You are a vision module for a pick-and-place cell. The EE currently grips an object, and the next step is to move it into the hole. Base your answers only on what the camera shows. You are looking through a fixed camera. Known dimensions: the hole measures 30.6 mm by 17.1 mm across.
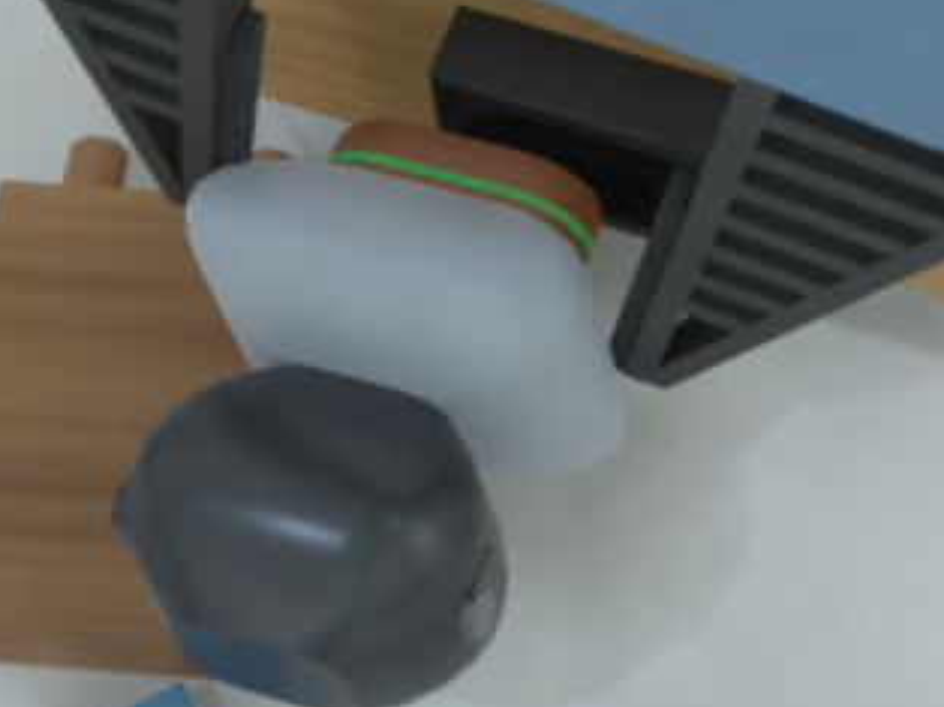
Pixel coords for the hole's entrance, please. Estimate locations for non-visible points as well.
(598, 177)

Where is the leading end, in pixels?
(472, 172)

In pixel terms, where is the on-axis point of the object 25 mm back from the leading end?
(384, 385)

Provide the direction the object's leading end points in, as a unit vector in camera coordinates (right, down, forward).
[0.30, -0.79, 0.53]

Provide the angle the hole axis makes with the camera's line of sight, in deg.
65

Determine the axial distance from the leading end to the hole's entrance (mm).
3

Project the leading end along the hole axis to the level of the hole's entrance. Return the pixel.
(484, 146)

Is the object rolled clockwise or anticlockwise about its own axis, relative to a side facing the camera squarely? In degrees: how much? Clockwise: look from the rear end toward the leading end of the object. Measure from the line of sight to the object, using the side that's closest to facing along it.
19° anticlockwise

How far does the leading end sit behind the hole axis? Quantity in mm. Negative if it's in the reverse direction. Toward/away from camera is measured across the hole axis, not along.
4

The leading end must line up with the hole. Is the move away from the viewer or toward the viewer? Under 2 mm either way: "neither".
toward

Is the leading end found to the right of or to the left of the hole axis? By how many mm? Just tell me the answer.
12 mm left

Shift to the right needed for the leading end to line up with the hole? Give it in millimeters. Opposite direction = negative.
12

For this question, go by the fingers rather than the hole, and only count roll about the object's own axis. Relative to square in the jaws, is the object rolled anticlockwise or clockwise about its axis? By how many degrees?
16° anticlockwise

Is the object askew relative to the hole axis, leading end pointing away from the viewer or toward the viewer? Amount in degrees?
1° toward

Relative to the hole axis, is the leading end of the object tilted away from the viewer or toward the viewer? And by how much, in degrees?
1° toward

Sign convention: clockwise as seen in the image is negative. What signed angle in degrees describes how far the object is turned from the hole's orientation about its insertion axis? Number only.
4

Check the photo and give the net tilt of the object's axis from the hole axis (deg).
1
